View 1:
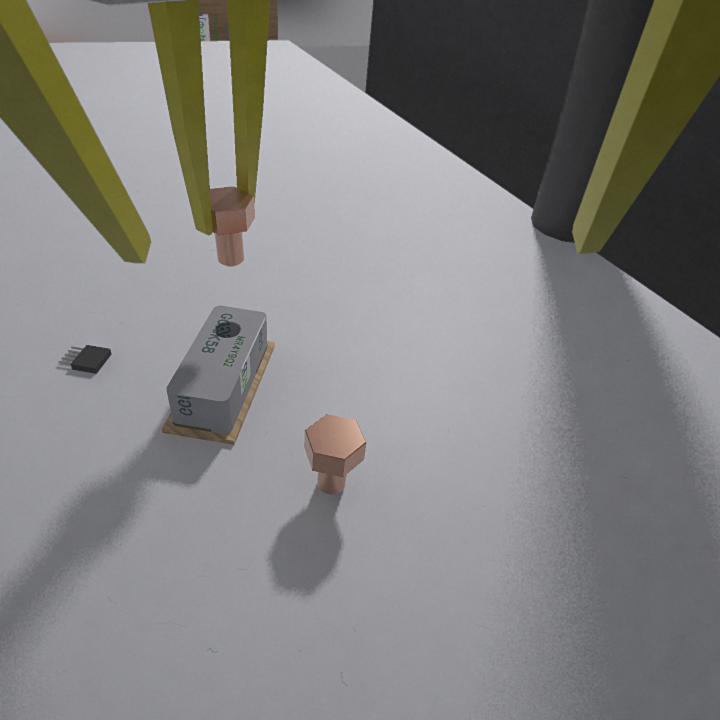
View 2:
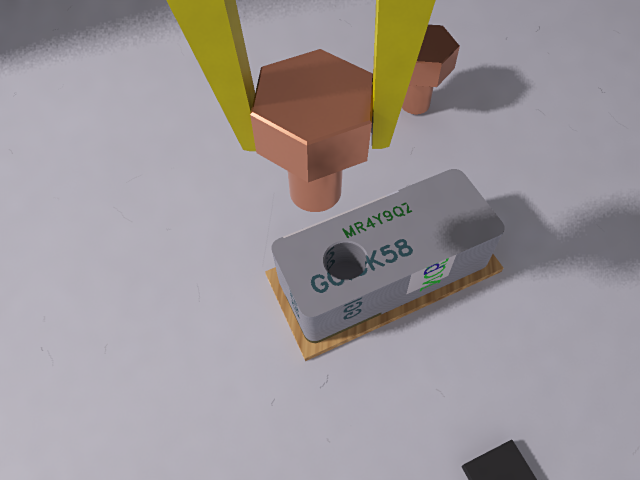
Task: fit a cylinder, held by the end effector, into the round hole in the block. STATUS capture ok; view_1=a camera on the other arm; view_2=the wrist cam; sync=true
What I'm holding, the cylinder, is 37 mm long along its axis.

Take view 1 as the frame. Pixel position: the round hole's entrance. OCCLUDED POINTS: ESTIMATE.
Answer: [227, 329]

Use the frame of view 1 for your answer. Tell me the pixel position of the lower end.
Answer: [231, 261]

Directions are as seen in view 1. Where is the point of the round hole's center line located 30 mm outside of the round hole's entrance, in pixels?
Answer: [224, 286]

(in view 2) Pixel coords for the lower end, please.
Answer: [315, 195]

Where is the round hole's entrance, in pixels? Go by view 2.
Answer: [345, 259]

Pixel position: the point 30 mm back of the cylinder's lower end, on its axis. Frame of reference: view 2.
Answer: [314, 117]

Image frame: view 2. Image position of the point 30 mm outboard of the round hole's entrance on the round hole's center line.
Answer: [346, 211]

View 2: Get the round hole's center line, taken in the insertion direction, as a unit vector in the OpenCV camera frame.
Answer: [0.04, 0.52, 0.86]

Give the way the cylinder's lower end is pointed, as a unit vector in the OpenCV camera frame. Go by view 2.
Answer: [0.00, 0.52, 0.86]

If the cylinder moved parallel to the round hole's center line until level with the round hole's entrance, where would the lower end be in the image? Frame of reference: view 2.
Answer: [320, 265]

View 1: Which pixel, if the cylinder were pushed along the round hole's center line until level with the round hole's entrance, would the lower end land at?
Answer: [235, 321]

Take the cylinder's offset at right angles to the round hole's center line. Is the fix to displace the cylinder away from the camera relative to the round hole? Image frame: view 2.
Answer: Yes

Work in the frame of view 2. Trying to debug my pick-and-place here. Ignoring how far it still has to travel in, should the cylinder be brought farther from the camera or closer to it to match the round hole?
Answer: Farther

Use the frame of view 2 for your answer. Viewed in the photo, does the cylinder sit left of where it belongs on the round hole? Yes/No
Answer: Yes

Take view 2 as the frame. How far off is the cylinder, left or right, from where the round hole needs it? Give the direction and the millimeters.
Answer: 8.8 mm left

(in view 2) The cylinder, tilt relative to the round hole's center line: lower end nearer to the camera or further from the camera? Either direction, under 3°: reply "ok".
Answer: ok

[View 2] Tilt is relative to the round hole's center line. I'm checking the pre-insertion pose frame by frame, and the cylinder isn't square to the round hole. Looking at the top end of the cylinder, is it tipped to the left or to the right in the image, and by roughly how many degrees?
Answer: To the right, about 2°
